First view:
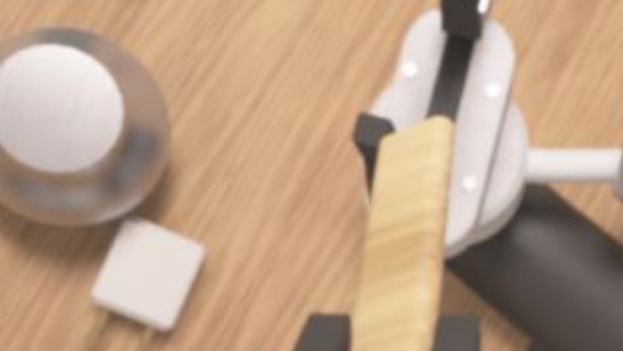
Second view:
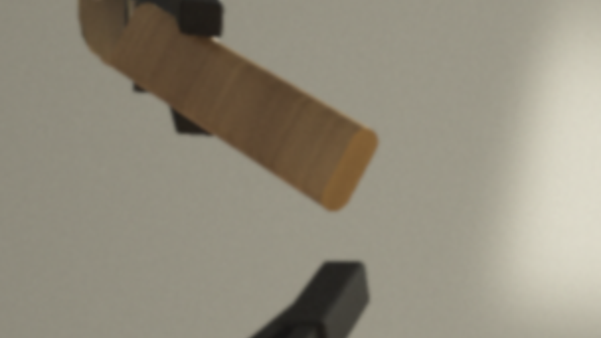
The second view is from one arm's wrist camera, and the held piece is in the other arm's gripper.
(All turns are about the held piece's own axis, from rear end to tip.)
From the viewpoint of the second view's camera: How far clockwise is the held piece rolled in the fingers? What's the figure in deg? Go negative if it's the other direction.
26

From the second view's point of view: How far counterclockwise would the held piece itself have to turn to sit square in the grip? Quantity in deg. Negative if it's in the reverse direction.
26

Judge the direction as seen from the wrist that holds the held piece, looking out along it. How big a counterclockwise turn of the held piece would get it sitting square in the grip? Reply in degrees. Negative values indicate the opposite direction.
-26
